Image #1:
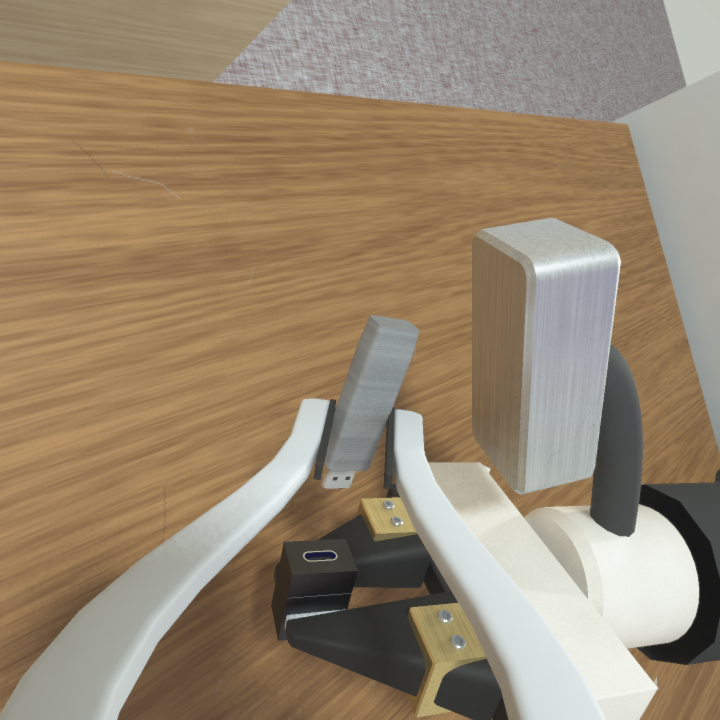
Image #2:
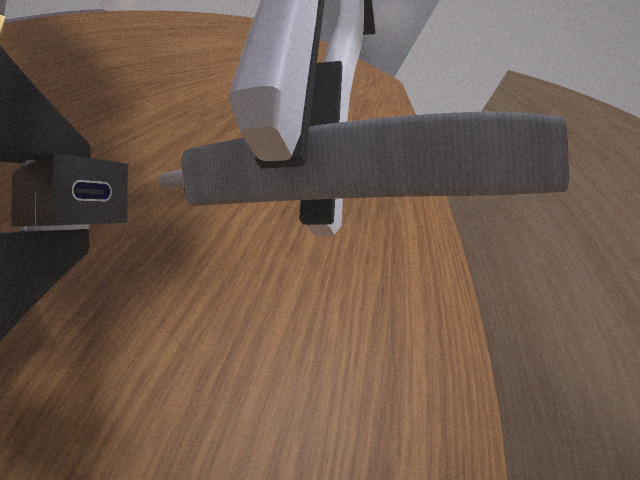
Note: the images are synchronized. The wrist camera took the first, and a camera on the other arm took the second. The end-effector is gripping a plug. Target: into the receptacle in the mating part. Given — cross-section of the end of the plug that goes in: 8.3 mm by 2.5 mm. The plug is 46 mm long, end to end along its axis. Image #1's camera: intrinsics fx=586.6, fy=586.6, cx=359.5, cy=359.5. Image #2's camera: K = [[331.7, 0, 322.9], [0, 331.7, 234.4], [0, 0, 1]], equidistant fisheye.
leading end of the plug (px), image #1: x=335, y=485
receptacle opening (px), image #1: x=320, y=556
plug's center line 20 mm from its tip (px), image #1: x=359, y=419
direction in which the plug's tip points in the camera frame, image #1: [-0.31, 0.88, 0.35]
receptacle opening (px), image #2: x=92, y=190
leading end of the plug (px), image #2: x=179, y=179
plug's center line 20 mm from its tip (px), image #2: x=302, y=164
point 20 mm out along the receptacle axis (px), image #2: x=163, y=180
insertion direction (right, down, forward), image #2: [-0.95, -0.01, 0.30]
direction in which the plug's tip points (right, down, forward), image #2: [-0.91, -0.01, 0.41]
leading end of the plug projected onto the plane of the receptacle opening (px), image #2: x=93, y=191
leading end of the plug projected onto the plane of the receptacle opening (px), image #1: x=319, y=555
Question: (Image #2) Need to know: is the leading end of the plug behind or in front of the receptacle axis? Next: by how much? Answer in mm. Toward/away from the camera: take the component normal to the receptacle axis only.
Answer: 0 mm
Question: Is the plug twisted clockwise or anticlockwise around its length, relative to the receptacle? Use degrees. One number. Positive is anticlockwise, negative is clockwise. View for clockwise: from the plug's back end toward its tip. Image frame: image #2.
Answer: 10
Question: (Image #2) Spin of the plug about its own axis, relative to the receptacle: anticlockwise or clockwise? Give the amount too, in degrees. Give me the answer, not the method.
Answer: 10 degrees anticlockwise
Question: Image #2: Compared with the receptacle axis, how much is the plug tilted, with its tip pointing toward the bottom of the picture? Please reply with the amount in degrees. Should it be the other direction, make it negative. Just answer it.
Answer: 1
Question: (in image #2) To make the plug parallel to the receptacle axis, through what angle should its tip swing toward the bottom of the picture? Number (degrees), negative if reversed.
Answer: -1
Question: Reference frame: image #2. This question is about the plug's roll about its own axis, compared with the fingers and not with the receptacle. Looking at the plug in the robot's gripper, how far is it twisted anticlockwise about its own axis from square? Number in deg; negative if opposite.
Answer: 31
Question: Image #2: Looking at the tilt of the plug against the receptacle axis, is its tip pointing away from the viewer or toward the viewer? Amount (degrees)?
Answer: 6 degrees away
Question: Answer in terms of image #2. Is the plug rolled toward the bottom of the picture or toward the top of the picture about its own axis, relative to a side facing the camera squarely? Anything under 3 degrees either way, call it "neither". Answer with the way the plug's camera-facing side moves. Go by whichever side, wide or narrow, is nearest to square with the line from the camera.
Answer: neither
